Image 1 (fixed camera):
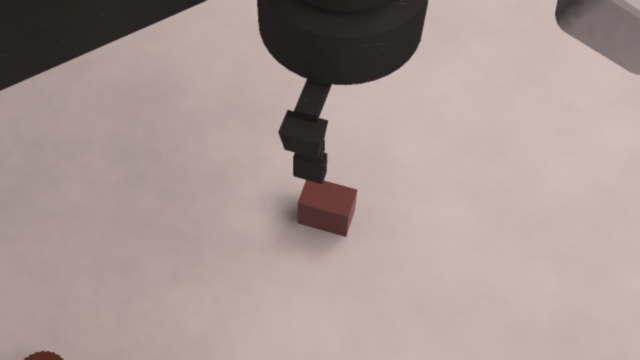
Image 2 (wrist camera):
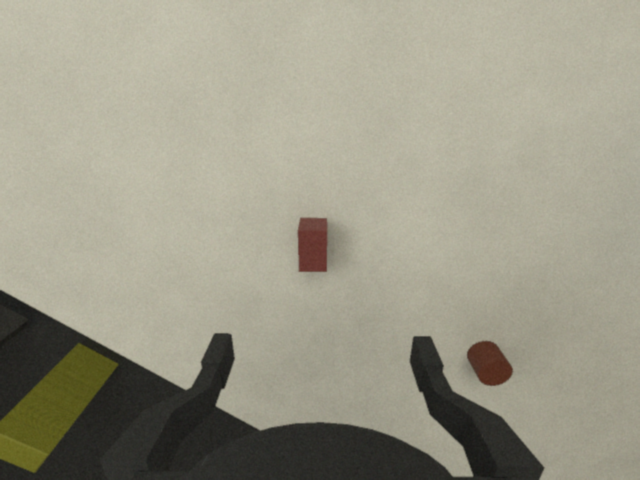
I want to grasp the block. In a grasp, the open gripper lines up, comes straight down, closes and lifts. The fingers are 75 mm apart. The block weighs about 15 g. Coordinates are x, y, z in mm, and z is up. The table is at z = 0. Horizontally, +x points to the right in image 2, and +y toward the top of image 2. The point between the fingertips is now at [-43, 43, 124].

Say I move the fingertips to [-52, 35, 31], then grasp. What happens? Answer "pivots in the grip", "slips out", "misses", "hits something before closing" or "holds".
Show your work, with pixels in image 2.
Open fingertips: [256, 261] and [364, 263]
Their height above the table: 31 mm
Way in: clear.
Between the pads: nothing. They close 5 mm short of it.
Answer: misses

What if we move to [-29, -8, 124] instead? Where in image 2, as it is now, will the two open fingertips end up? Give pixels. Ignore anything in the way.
[272, 428] and [426, 430]

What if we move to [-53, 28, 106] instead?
[226, 345] and [377, 347]
